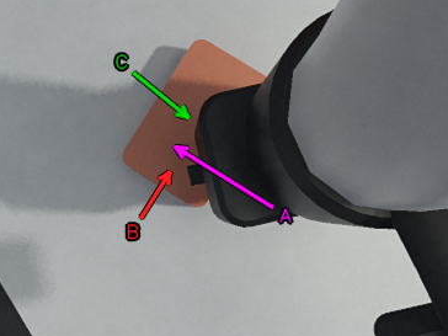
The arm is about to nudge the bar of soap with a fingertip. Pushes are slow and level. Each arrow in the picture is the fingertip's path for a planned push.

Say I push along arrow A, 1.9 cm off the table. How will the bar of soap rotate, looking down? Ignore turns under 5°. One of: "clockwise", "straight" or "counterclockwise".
clockwise
